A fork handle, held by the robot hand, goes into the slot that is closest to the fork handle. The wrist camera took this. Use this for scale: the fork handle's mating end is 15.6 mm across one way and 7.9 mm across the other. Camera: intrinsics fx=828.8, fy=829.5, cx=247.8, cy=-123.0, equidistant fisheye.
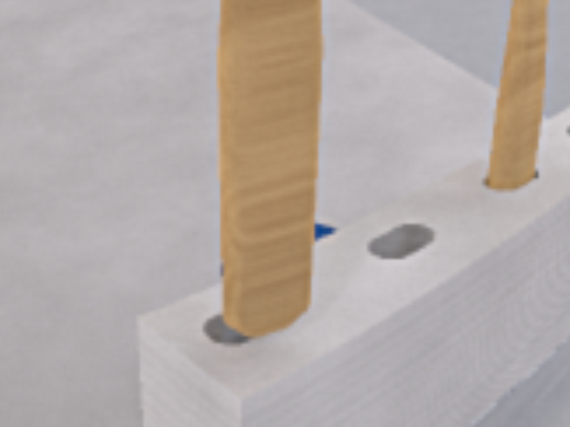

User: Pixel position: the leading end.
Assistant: x=266, y=324

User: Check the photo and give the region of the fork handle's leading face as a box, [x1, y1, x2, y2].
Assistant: [240, 311, 292, 337]

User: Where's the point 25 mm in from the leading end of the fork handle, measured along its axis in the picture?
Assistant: x=268, y=214

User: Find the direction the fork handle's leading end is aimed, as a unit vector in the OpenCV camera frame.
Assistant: [0.00, 0.97, 0.26]

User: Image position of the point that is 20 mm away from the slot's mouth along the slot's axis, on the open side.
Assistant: x=249, y=227

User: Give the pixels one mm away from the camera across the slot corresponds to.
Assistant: 3.2

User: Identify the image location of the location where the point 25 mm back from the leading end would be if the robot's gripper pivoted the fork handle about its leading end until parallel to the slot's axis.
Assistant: x=270, y=201

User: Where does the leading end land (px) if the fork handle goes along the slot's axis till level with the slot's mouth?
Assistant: x=266, y=336

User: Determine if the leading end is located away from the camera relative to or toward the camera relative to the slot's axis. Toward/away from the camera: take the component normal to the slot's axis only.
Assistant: Toward

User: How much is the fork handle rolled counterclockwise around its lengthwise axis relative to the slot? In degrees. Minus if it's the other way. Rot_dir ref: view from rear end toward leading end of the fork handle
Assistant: -16

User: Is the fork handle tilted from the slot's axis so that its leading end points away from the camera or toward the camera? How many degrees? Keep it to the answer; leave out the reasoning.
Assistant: 9 degrees away

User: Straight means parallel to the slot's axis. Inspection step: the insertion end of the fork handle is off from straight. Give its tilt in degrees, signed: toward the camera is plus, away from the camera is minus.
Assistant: -9°

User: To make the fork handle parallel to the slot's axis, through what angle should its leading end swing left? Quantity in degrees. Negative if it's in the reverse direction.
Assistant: 1

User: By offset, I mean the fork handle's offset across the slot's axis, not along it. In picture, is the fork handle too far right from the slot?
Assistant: Yes

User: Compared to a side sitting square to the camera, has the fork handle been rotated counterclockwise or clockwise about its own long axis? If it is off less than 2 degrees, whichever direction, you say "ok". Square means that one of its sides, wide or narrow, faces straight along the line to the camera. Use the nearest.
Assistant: Counterclockwise
